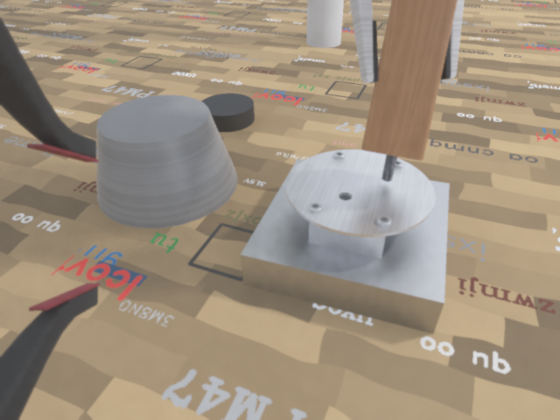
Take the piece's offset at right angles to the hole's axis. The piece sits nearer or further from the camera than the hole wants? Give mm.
Further, 15.5 mm.
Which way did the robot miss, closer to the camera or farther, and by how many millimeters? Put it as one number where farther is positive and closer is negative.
+15.5 mm
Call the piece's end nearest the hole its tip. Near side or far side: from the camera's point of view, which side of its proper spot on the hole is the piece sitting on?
Far side
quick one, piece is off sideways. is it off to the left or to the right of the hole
to the right
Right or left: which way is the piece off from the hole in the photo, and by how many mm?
Right, 20.1 mm
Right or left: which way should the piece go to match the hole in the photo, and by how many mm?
Left, 20.1 mm
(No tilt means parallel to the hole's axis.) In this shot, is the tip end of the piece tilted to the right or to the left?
It's tilted to the left.
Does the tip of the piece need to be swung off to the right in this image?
Yes.
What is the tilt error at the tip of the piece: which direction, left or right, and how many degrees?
Left, 2.2°
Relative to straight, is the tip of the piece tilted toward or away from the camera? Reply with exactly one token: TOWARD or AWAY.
TOWARD
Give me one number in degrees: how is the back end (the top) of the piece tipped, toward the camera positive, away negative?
-6.4°
